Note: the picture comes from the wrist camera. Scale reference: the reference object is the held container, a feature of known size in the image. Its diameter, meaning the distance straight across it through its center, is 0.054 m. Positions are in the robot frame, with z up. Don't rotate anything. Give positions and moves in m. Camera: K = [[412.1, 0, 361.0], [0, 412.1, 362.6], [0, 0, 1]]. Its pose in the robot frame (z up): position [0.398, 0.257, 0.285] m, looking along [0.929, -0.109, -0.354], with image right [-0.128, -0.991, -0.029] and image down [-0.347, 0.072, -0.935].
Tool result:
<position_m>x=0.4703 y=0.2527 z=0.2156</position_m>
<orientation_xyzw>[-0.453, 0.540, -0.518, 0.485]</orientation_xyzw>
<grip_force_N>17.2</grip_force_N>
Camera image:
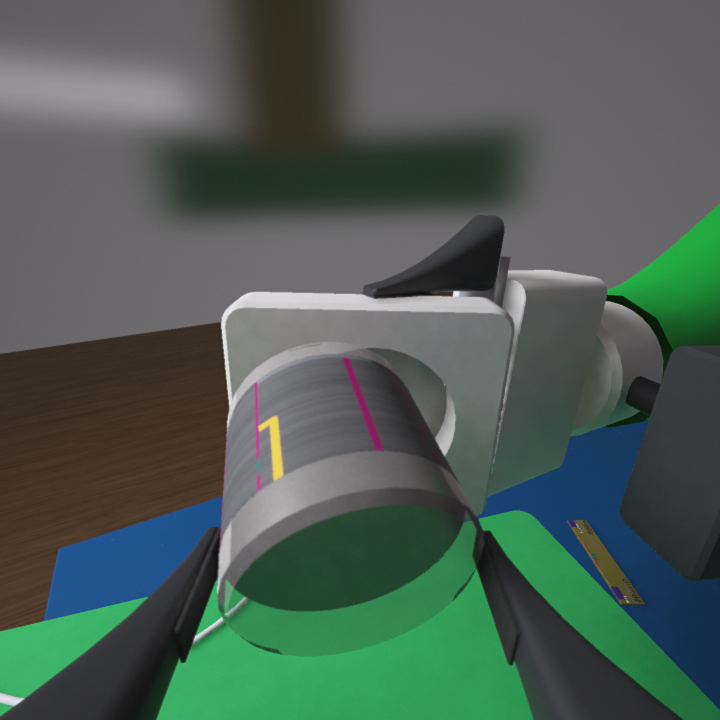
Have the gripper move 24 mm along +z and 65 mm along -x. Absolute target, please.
x=0.4053 y=0.2527 z=0.2396
